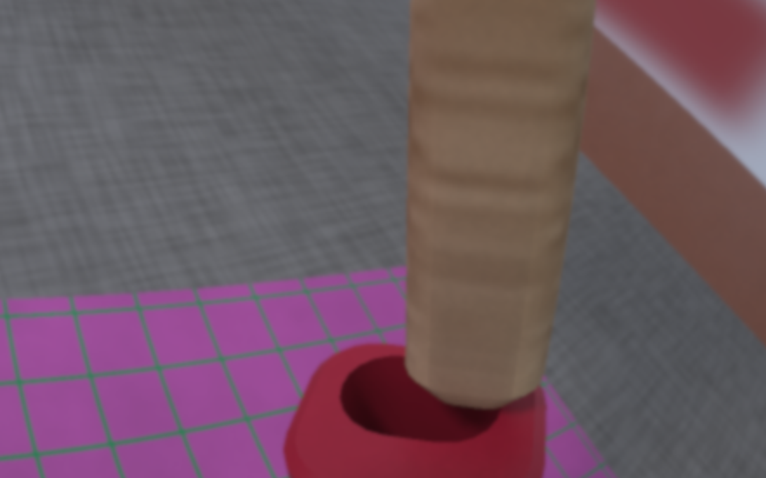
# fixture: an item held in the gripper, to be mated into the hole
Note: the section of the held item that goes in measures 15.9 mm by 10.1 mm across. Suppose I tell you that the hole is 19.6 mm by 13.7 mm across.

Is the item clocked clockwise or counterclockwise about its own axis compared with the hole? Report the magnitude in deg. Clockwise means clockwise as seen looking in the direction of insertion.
clockwise, 1.2 degrees

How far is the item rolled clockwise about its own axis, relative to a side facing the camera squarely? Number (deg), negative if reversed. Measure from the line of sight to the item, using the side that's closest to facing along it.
3.4

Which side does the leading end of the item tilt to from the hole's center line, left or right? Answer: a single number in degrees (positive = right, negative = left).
-0.8
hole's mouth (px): x=420, y=396
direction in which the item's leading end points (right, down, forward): [-0.03, 0.93, 0.36]
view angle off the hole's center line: 43.0 degrees
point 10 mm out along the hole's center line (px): x=420, y=336
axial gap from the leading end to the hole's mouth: 2 mm
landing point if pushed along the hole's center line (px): x=471, y=400
